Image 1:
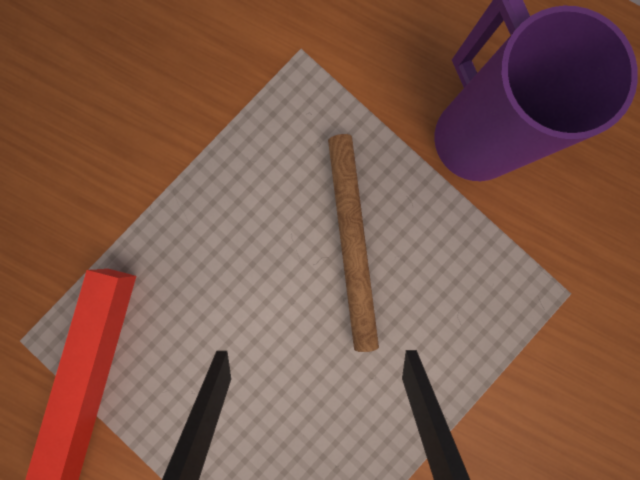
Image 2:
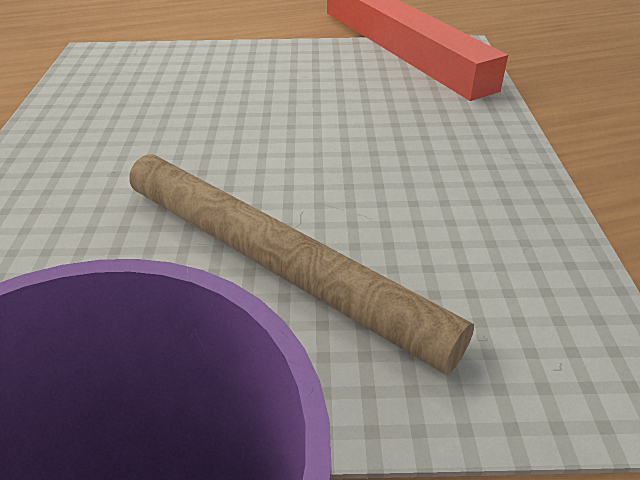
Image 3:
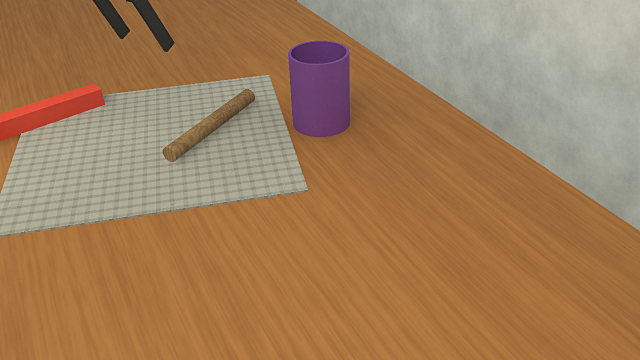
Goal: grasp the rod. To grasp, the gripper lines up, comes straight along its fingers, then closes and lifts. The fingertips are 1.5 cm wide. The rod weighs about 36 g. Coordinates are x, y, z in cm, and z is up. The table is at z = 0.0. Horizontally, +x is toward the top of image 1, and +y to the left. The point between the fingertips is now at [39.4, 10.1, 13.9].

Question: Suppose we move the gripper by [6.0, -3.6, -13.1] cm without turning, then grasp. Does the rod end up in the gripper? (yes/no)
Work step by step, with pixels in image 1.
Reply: Open fingertips: [316, 237] and [402, 237]
Their height above the table: 0.8 cm
Way in: clear.
The fingers overlap it by 1.7 cm from their tips.
Width at the pads: 2.1 cm
Once gripped, the pads press on it about 5° from head-on.
Weight: about 36 g
Center of mass: [353, 241]
The pads can hold that.
Answer: yes

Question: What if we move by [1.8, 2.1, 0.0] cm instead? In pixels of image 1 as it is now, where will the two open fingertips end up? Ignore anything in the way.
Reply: [182, 319] and [354, 319]

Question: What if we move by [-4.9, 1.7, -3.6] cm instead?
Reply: [215, 434] and [353, 433]

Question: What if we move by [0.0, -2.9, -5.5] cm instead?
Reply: [304, 330] and [425, 330]

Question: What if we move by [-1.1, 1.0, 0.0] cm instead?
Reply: [206, 389] and [379, 388]

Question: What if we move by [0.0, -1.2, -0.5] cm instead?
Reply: [260, 358] and [425, 358]

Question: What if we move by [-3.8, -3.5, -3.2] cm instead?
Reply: [313, 416] and [453, 415]

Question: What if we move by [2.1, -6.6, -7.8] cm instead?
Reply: [361, 290] and [468, 290]

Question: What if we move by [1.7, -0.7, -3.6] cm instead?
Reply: [262, 307] and [397, 307]
